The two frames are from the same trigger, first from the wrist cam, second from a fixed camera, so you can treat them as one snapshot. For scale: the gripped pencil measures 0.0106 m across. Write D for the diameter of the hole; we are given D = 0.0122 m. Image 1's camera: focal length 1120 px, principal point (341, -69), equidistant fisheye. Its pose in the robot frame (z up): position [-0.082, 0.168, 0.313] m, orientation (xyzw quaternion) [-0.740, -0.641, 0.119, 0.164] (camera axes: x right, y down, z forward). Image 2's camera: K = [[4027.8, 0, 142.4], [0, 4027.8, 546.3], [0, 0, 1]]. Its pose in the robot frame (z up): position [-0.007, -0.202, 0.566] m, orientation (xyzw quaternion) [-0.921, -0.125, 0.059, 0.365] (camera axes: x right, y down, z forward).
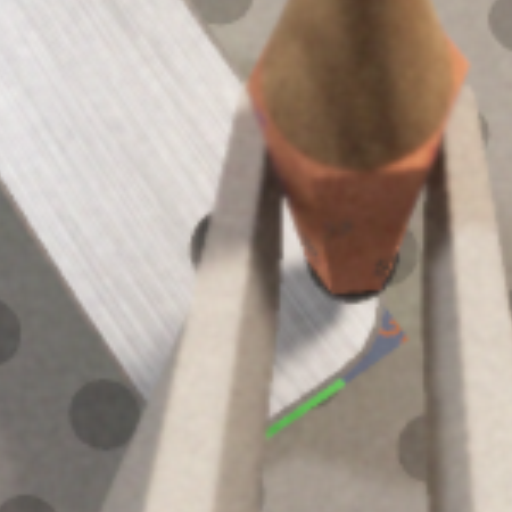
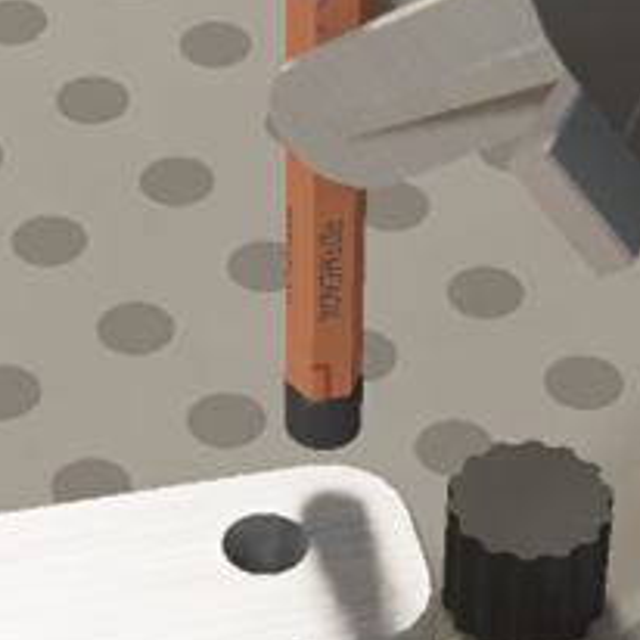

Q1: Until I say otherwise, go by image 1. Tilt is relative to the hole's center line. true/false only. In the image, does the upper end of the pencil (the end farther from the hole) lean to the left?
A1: true
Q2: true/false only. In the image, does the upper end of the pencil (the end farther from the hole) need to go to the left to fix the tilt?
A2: false
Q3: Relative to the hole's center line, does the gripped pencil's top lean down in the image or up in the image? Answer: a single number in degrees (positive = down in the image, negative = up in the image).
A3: 1
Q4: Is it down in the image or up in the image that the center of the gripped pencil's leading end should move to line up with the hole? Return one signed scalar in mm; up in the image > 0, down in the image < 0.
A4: 2.4
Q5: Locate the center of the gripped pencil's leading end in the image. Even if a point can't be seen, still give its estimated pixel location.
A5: (352, 260)
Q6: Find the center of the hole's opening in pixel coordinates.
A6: (236, 249)
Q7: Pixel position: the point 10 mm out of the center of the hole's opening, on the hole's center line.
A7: (231, 239)
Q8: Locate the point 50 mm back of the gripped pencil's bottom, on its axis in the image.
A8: (354, 194)
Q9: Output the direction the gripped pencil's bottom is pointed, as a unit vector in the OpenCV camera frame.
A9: [0.01, 0.39, 0.92]
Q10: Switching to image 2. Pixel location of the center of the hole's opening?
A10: (264, 544)
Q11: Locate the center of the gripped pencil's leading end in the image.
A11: (323, 427)
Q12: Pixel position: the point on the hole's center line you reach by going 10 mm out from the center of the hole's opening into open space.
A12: (265, 492)
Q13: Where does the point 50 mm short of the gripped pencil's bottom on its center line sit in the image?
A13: (326, 159)
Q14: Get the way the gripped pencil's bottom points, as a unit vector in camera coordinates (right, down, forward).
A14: [0.03, 0.66, 0.75]
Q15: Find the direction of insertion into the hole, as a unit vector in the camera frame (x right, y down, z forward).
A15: [0.02, 0.69, 0.73]
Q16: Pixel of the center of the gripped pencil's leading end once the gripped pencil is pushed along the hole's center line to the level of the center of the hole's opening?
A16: (322, 479)
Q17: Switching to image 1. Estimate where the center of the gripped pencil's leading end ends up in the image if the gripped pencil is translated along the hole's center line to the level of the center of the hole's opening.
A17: (348, 269)
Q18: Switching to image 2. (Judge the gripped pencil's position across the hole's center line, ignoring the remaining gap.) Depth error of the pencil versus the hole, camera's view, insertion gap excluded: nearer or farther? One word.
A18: farther
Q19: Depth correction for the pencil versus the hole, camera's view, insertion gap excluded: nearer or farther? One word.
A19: nearer
